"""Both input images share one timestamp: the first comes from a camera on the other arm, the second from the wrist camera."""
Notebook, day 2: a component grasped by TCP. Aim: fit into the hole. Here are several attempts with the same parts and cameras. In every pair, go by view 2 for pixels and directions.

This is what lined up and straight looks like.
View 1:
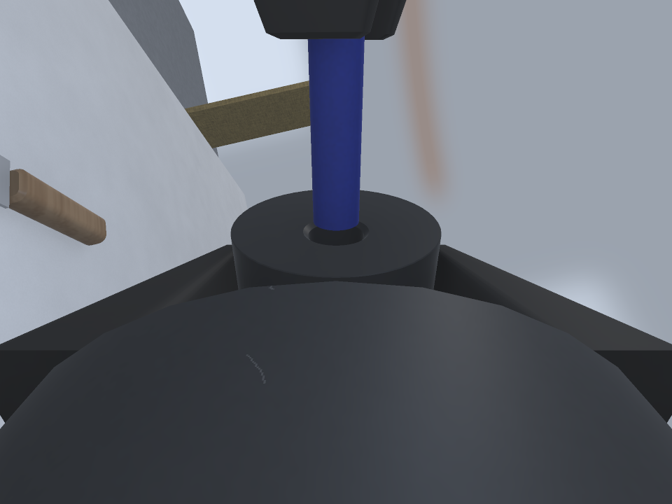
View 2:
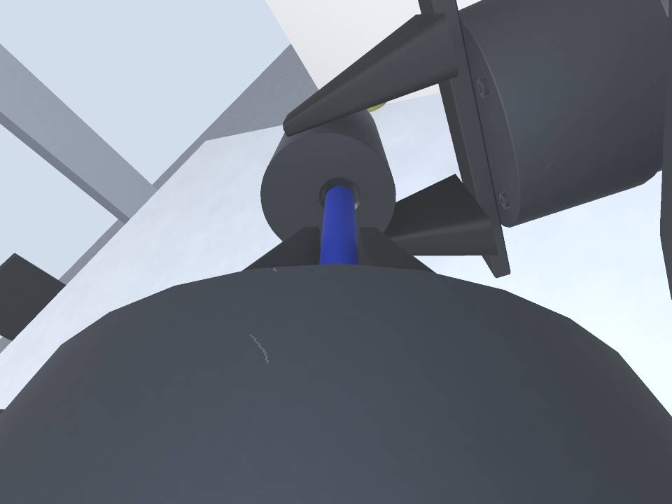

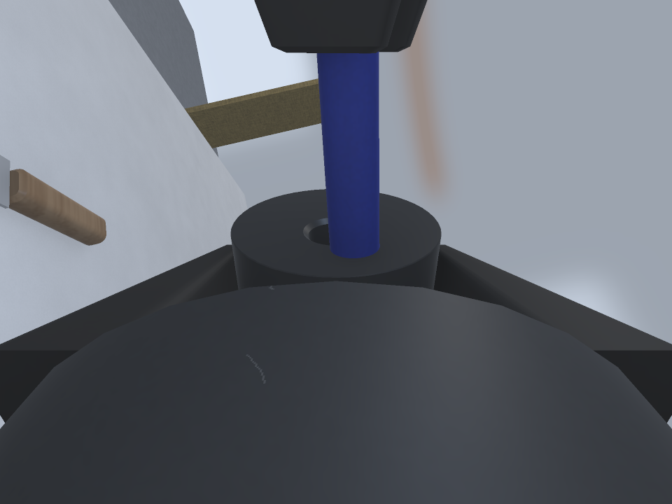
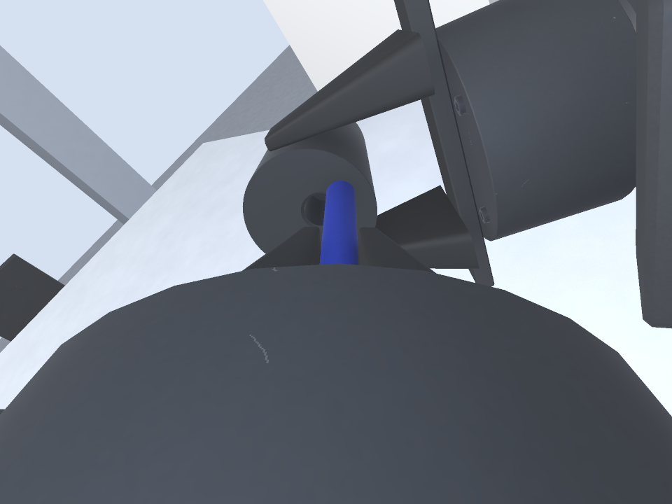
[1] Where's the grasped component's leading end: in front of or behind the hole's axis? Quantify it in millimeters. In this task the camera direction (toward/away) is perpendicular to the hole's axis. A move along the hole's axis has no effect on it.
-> 6 mm in front
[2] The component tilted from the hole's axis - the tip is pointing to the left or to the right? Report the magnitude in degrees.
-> 0.2 degrees right
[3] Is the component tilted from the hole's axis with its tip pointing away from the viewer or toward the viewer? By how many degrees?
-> 3.5 degrees toward
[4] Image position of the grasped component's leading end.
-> x=340, y=194
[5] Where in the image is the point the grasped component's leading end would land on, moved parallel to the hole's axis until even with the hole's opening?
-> x=340, y=193
